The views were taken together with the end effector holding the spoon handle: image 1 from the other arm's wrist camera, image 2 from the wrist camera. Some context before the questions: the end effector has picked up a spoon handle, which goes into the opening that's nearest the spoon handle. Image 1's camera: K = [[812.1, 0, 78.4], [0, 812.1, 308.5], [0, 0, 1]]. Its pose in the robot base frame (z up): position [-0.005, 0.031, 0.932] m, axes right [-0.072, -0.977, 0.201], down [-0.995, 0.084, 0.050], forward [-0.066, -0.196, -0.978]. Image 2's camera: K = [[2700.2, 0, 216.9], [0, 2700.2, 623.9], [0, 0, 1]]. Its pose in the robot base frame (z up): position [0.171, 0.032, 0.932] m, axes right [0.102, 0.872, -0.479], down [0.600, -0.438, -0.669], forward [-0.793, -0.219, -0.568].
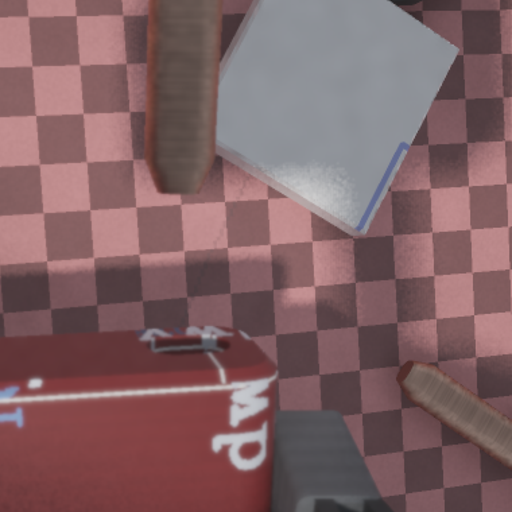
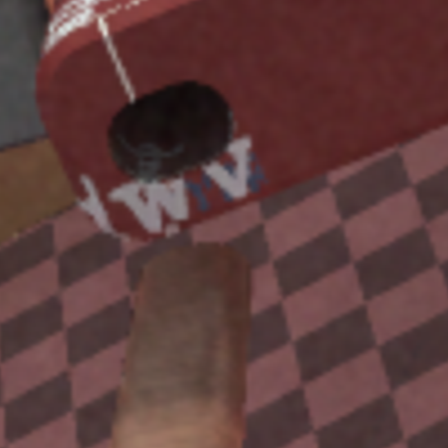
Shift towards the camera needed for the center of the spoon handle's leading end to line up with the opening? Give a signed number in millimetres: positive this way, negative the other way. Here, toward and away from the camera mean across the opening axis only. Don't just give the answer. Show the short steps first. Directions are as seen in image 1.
Image 1: leading end at (178, 192), opening at (188, 344)
Image 2: leading end at (197, 264), opening at (170, 133)
Let g be the gap along the axis, d the offset away from image 1's camera, and s the offset to the right in image 1
s ≈ -1.4 mm
In image 1 it looks 18.0 mm out along the axis: 0.95 g + 0.32 d = 18.0
In image 2 it looks 9.1 mm out along the axis: 0.27 g + 0.93 d + 0.24 s = 9.1
Solving: g = 17.2 mm, d = 5.1 mm
Answer: +5.1
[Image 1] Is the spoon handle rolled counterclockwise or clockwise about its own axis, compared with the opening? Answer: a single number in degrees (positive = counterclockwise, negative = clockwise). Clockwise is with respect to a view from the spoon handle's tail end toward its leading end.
-10
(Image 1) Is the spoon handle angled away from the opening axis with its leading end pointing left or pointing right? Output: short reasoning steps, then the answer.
Leading end at (178, 192)
10 mm back along its center line: (181, 106)
If it were straight, that would be at (178, 106)
The difference has a component of 2.7 px right
At about 8.73 px/mm, that's 2.7 / 8.73 = 0.3 mm
Its tail end leans asin(0.3 / 10) = 2° that way, so its leading end points left
Answer: Left
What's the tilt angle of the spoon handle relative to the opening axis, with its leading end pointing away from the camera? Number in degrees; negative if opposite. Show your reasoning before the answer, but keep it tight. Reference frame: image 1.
If it were straight, the spoon handle would be seen about 82° from end-on
It's seen about 82° from end-on
Its tail end leans 82 - 82 = 0°
Answer: 0
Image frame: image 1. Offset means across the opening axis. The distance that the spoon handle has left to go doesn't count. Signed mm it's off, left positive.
1.4 mm
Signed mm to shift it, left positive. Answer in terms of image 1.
-1.4 mm
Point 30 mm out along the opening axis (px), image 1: (191, 81)
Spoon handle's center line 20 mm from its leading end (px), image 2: (185, 366)
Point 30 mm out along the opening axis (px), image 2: (162, 257)
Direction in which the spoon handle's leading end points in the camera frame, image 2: [0.03, -0.45, 0.89]
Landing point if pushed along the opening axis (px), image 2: (200, 193)
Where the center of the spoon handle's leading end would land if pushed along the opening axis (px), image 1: (177, 331)
